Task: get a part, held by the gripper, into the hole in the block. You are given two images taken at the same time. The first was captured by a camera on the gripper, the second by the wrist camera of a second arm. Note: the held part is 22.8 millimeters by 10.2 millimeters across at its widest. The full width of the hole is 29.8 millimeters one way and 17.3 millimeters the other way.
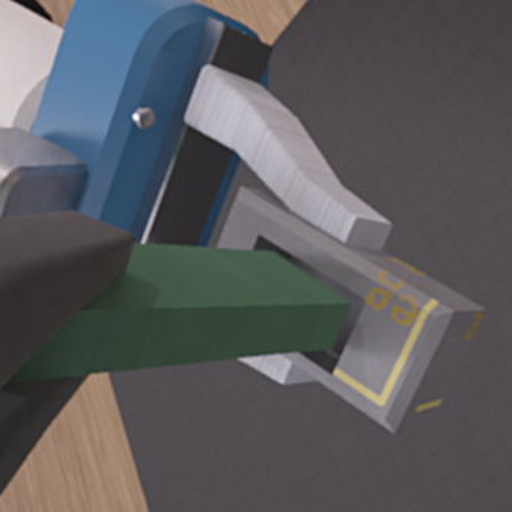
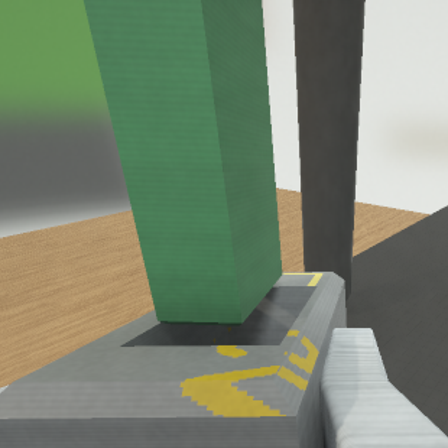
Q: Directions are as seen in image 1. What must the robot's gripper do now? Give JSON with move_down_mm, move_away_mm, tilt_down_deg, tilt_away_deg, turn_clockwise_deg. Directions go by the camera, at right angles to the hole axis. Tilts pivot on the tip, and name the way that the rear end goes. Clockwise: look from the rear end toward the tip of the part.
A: {"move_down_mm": 0.8, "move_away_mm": 3.2, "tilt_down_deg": 0, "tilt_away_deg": -5, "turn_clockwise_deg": 0}
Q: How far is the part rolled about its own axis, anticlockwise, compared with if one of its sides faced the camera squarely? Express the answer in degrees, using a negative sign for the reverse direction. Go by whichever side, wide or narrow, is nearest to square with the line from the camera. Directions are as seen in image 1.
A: -29
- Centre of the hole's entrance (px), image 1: (294, 303)
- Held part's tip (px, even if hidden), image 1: (304, 298)
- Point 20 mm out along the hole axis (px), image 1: (230, 304)
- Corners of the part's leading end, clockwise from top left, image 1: (276, 255), (350, 304), (333, 344), (261, 293)
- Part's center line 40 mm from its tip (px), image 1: (143, 301)
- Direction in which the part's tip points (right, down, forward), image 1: [0.54, -0.02, 0.84]
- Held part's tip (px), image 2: (231, 297)
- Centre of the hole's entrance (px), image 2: (243, 308)
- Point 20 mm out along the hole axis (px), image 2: (221, 152)
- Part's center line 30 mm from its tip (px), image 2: (197, 44)
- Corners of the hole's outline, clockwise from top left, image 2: (119, 346), (221, 287), (317, 286), (279, 345)
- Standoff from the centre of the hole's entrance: 0.0011 m
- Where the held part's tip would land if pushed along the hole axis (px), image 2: (232, 304)
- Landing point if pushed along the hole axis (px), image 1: (307, 298)
